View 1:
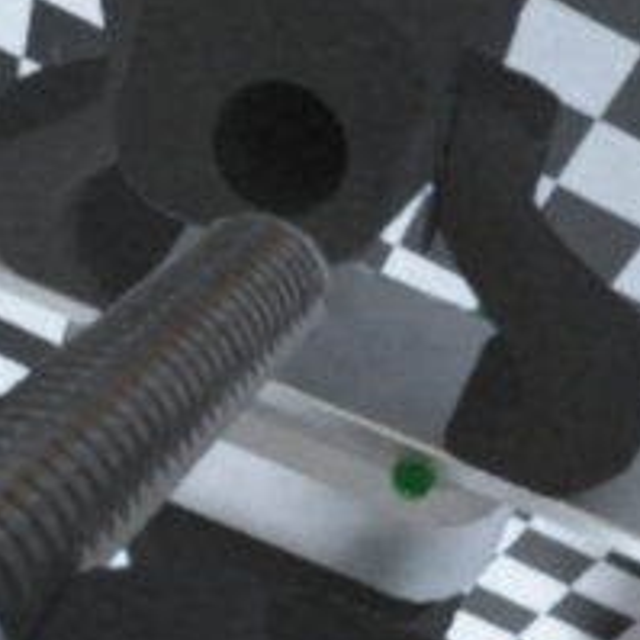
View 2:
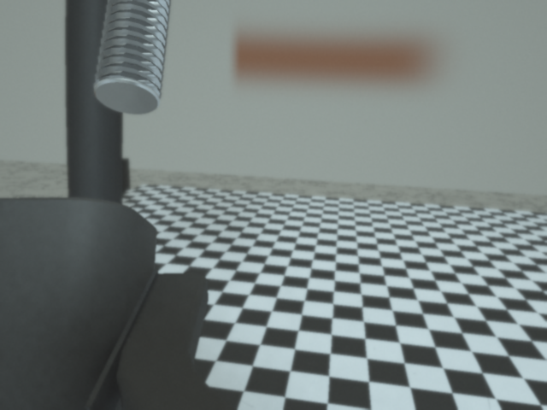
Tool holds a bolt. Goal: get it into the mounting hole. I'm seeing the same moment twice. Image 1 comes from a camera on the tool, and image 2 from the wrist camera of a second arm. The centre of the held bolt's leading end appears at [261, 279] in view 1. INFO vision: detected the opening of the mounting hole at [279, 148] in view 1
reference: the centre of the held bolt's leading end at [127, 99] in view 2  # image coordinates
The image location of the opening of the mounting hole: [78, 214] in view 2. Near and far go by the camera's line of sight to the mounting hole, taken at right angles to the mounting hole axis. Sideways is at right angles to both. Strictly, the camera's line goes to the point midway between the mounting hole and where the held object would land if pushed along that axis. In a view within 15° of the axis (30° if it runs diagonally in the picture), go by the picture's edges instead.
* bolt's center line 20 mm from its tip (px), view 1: [136, 399]
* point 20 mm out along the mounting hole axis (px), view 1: [170, 232]
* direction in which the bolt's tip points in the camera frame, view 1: [0.13, -0.30, 0.95]
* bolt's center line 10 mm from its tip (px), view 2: [134, 44]
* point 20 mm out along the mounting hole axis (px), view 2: [93, 93]
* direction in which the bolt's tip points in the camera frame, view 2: [-0.01, 0.95, -0.30]
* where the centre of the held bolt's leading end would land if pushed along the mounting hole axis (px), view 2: [116, 211]
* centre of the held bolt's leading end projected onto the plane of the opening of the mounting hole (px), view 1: [346, 199]
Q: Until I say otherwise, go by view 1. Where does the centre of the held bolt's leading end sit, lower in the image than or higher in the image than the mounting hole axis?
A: lower
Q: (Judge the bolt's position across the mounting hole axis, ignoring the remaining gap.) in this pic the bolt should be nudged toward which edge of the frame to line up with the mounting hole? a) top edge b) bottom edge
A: a
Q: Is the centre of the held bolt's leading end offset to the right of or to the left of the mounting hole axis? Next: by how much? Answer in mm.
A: 5.2 mm right
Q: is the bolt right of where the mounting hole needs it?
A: yes
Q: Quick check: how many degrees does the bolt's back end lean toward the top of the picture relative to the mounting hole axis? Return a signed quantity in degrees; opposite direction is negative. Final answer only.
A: 1
